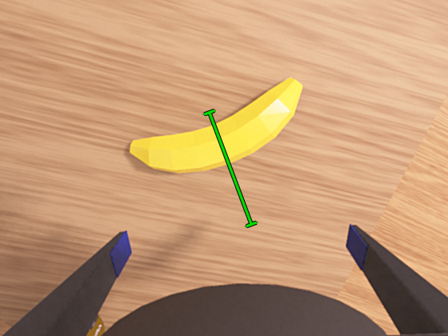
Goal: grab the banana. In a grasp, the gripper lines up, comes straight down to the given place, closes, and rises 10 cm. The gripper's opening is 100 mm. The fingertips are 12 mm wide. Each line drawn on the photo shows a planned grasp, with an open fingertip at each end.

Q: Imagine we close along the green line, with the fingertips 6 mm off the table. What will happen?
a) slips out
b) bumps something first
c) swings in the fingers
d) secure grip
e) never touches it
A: d
